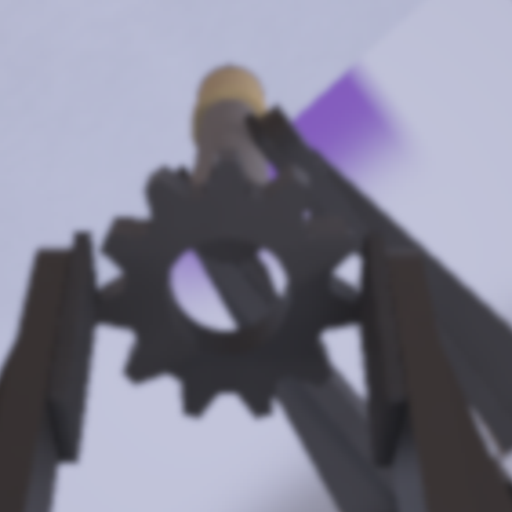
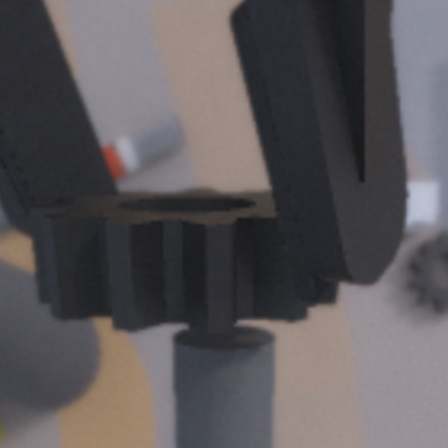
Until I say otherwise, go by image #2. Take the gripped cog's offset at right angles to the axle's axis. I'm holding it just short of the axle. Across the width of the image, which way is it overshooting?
To the left.
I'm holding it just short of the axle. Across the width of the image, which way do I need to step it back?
To the right.
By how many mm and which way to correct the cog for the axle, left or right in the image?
3 mm right
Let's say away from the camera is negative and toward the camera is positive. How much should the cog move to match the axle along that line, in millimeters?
-4 mm
